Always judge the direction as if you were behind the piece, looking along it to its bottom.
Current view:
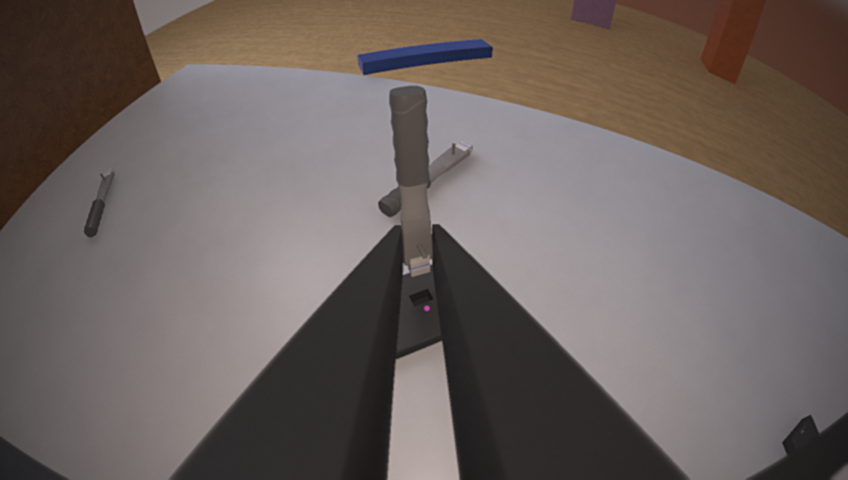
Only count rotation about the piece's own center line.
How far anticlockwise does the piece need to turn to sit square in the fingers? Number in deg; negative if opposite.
-18.3
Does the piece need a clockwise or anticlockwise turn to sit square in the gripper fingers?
clockwise
